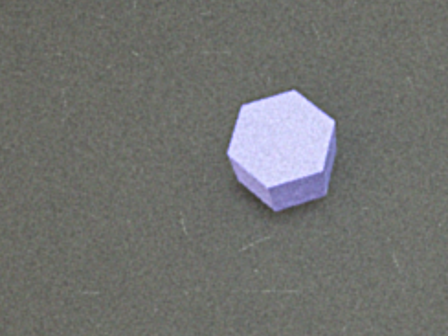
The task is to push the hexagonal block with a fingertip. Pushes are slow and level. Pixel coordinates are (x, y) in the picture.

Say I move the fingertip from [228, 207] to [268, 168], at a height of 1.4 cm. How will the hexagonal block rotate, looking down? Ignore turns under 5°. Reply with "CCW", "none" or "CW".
none
